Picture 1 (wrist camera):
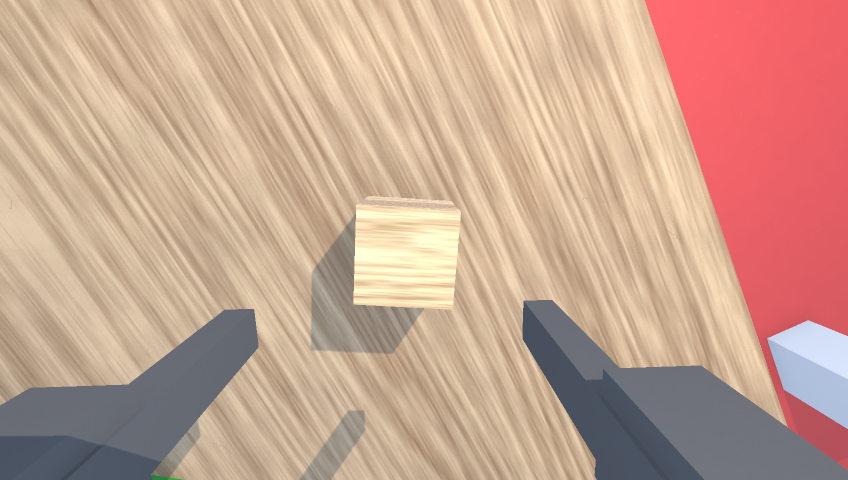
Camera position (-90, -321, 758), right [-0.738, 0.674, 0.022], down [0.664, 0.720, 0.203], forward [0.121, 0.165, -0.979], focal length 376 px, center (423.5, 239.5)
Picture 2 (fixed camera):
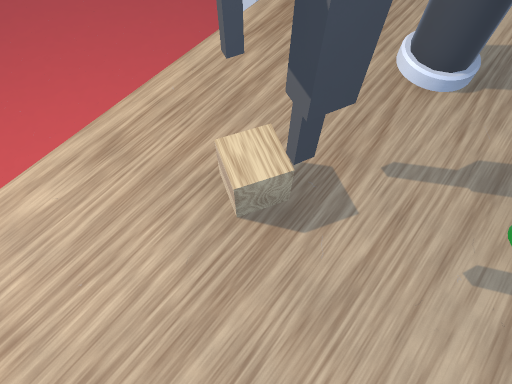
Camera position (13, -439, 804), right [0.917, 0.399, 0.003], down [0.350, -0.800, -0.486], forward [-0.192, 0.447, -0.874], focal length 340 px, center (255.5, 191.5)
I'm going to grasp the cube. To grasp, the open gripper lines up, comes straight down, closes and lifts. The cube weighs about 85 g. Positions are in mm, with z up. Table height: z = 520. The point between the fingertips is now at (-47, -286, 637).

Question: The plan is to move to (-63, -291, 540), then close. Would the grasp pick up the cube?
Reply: Yes

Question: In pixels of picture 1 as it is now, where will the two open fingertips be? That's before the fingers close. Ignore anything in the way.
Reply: (337, 233) and (492, 229)

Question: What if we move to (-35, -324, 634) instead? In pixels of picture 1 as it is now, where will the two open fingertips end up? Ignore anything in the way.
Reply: (152, 271) and (422, 263)

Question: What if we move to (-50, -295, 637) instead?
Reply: (242, 304) and (511, 296)

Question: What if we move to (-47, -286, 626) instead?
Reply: (269, 314) and (514, 307)

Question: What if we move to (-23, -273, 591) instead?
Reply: (283, 337) and (475, 331)
